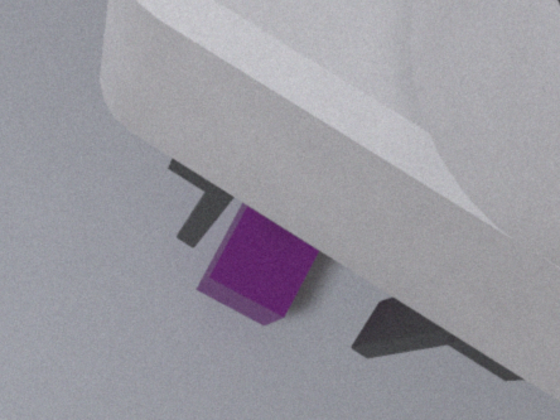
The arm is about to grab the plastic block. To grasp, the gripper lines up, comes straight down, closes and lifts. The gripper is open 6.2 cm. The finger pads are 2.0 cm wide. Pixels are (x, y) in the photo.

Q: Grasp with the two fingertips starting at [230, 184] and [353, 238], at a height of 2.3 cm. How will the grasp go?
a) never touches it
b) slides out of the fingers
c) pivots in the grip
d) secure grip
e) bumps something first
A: d
